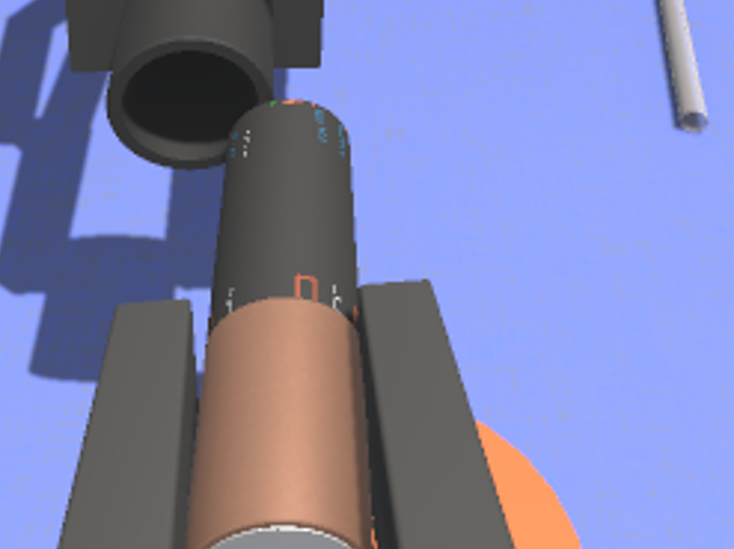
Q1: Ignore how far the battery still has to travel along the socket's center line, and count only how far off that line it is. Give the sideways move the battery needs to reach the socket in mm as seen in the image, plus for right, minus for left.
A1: -16.6 mm
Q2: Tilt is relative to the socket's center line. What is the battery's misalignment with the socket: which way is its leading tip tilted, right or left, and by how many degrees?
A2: Right, 3.0 degrees
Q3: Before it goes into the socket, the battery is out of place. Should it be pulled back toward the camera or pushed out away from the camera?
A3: Pulled back
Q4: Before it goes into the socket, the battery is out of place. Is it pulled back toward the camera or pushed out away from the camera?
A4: Pushed out
